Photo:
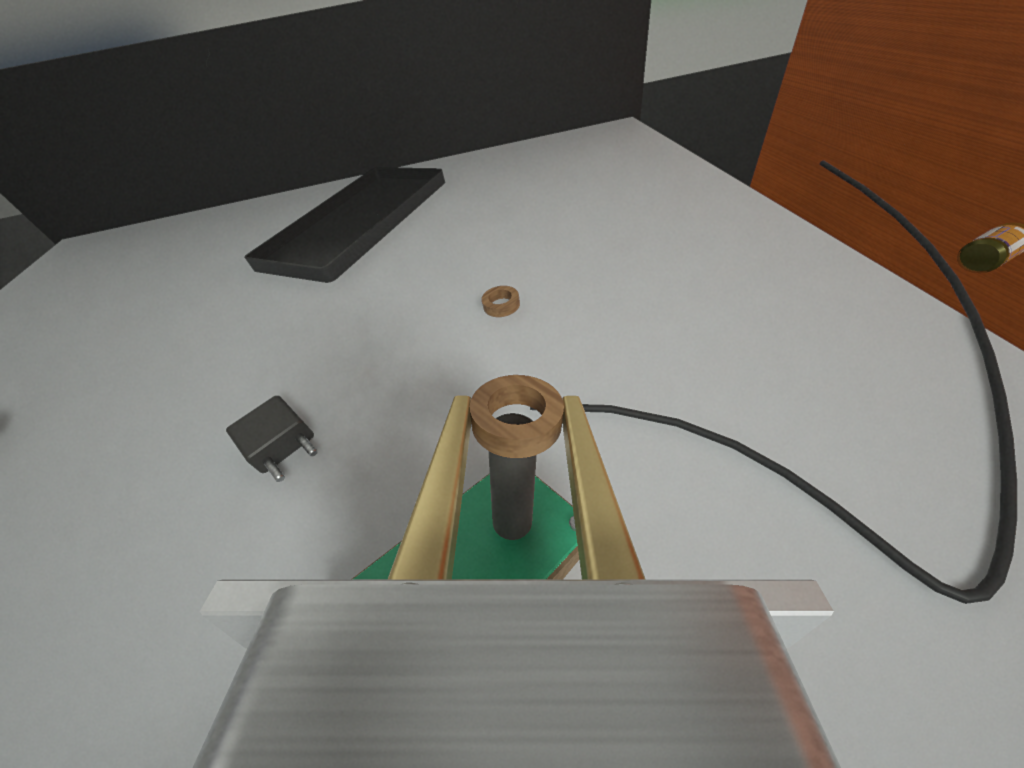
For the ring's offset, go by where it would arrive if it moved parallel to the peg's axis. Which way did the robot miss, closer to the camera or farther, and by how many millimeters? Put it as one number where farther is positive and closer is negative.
-2.1 mm
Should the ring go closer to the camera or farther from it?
Farther
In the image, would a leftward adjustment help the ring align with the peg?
Yes
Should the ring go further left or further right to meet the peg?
left
